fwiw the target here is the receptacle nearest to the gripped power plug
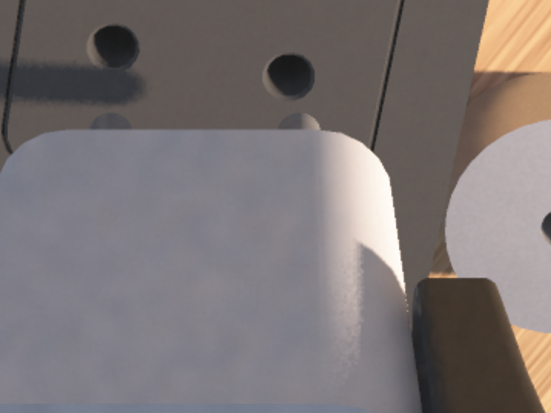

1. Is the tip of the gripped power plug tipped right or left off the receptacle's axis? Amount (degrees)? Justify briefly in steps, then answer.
Tip at (205, 130)
30 mm back along its center line: (186, 286)
If it were straight, that would be at (186, 286)
The difference has a component of 0.0 px right
At about 12.15 px/mm, that's 0.0 / 12.15 = 0.0 mm
Its rear end leans asin(0.0 / 30) = 0° that way
=> 0°

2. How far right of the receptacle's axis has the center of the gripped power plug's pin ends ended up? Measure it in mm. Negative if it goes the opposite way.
1.4

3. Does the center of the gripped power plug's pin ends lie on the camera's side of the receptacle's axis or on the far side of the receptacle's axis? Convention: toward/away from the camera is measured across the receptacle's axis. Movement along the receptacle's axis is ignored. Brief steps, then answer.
Tip at (205, 130), receptacle at (201, 62)
Gap along the axis ≈ 9.3 mm
Pushed straight in, it lands at (209, 93)
Its miss has a component of 30.0 px away from the camera
Scale that way ≈ 8.73 px/mm
Offset = 30.0 / 8.73 = 3.4 mm
=> Far side

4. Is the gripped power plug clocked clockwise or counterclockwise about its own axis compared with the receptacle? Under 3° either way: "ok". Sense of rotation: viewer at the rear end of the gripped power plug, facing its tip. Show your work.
Across its tip, its midline runs from (90, 130) to (319, 130)
Matched to the receptacle, that would run from (92, 112) to (317, 148)
So it's rolled about 10° counterclockwise
=> Counterclockwise
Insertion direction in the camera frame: [0.00, -0.23, 0.97]
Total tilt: 0°
